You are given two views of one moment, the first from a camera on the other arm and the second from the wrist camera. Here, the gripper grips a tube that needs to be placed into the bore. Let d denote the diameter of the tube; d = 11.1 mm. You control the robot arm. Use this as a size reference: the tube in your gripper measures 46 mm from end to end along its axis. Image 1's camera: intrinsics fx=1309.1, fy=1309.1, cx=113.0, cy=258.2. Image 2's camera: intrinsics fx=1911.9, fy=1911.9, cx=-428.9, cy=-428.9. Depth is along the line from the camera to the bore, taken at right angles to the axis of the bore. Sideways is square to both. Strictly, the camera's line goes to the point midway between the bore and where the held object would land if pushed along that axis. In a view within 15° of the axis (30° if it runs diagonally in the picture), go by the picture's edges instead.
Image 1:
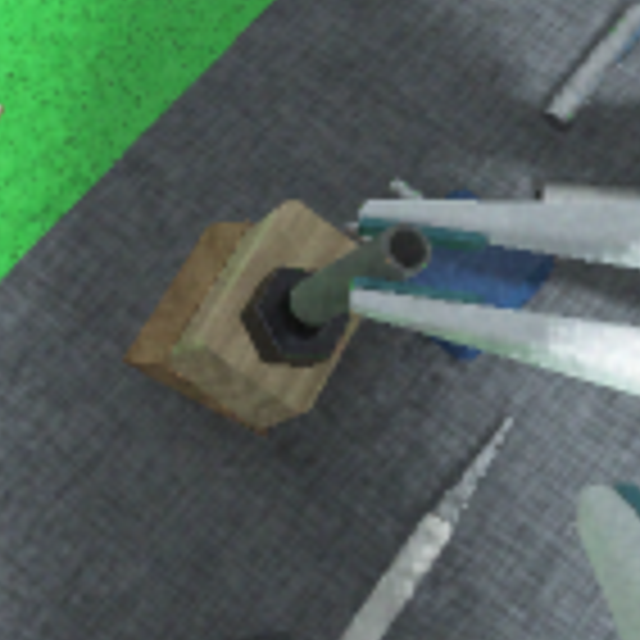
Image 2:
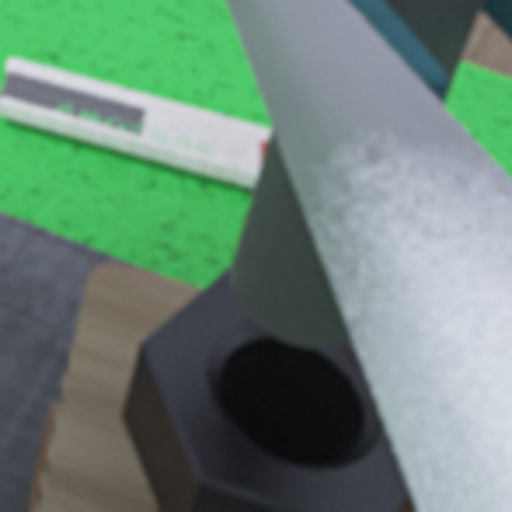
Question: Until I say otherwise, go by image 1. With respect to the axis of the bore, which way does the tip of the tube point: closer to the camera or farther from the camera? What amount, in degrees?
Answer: 0°

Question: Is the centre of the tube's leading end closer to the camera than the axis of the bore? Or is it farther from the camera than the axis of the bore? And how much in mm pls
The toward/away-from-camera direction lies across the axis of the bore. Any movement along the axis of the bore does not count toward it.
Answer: Closer, 3 mm

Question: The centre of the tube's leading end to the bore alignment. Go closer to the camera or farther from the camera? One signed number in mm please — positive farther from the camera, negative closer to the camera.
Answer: 3
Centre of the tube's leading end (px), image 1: [311, 302]
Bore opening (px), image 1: [305, 312]
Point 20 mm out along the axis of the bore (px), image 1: [342, 291]
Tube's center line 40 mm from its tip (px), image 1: [393, 256]
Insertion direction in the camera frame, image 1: [-0.29, 0.27, 0.92]
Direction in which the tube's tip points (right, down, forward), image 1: [-0.29, 0.27, 0.92]
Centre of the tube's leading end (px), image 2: [298, 289]
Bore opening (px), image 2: [294, 390]
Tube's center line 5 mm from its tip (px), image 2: [311, 251]
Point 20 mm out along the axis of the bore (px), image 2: [345, 241]
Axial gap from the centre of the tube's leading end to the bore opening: 10 mm
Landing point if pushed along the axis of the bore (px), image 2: [275, 360]
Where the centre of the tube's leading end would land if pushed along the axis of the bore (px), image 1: [294, 312]
